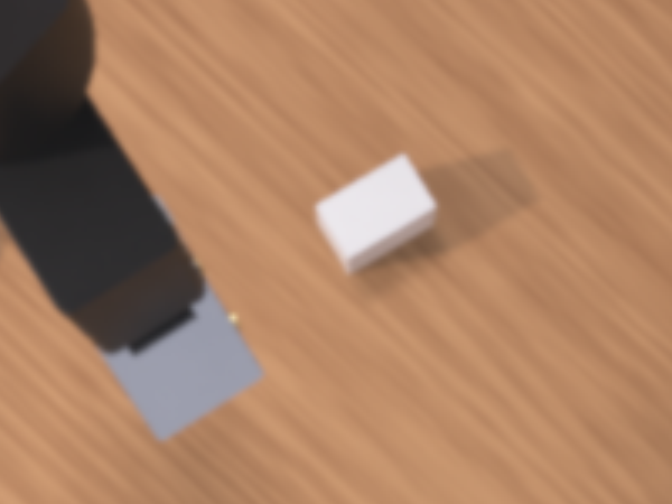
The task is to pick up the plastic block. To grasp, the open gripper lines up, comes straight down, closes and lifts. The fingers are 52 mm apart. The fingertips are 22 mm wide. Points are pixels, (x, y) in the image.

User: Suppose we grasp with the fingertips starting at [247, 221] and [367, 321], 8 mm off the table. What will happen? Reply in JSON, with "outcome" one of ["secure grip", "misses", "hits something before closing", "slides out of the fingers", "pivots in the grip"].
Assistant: {"outcome": "slides out of the fingers"}
